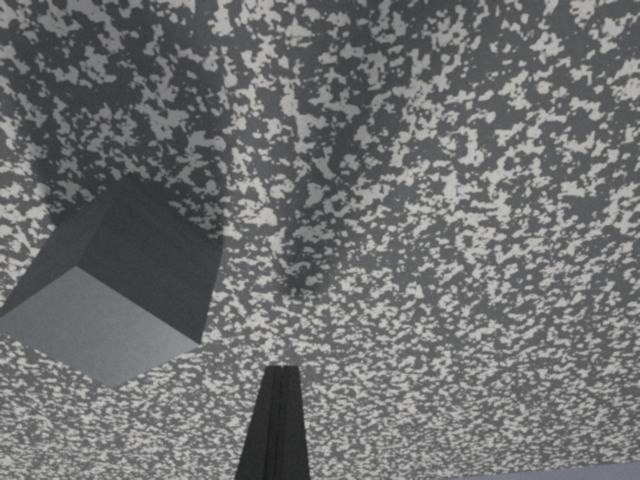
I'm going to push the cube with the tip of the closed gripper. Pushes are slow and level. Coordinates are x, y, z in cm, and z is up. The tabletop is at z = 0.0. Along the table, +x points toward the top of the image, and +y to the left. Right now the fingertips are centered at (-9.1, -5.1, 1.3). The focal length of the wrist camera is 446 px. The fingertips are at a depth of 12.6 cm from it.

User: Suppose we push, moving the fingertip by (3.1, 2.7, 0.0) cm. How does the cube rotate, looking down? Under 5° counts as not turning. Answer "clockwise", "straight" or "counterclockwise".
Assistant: straight
